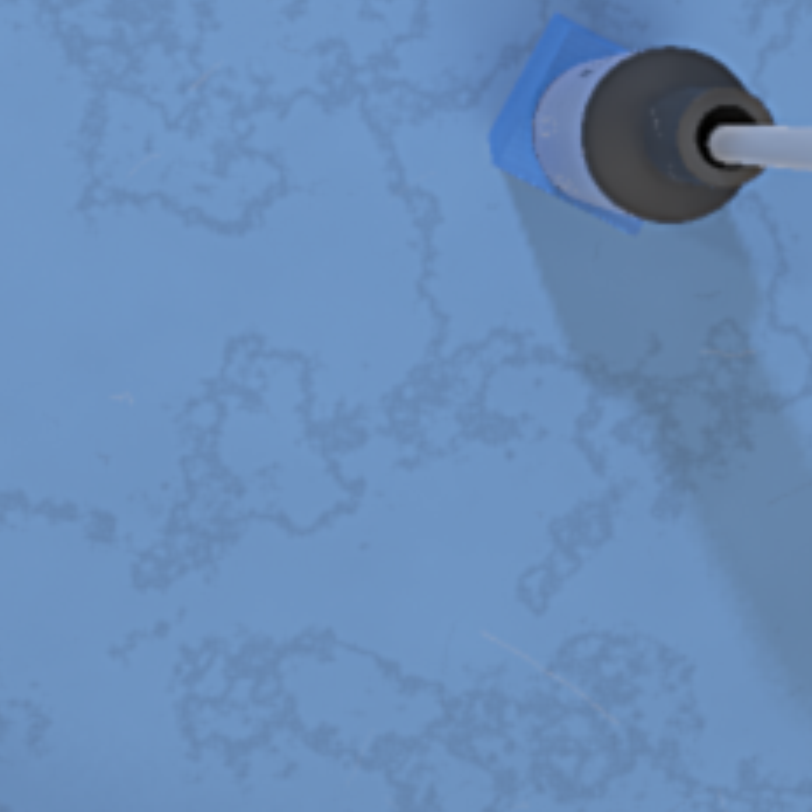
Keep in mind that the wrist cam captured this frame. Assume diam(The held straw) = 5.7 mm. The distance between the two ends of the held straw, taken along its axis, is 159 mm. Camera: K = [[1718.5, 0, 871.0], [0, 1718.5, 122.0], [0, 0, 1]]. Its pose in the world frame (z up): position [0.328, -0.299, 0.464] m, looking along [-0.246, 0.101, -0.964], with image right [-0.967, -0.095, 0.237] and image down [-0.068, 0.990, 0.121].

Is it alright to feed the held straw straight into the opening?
Yes. It's lined up and straight, so push it straight in.
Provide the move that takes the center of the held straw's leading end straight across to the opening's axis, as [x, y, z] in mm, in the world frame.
[-0.5, -1.1, -0.2]
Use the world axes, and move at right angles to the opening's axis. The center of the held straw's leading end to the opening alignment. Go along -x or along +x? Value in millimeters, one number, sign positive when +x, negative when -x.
-0.5
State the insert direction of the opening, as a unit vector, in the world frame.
[0.05, 0.12, -0.99]
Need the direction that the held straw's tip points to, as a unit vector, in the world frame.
[0.06, 0.12, -0.99]
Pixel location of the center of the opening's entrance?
(727, 137)
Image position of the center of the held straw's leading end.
(727, 144)
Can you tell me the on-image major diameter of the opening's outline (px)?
66
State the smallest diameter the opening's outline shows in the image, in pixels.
64
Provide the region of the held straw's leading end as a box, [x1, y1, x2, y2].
[709, 126, 744, 161]
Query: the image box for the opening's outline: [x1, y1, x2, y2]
[695, 104, 759, 170]
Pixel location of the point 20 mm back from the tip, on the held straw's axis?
(757, 145)
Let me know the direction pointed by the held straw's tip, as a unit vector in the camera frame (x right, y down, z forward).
[-0.30, 0.00, 0.95]
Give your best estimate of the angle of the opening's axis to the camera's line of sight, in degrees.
13
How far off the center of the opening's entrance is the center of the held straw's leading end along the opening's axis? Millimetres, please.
Hard to tell when looking along the axis: probably 0 to 6 mm. A side view would help.
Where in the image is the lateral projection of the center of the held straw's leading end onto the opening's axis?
(730, 137)
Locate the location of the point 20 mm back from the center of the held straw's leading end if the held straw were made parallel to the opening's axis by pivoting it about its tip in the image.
(756, 145)
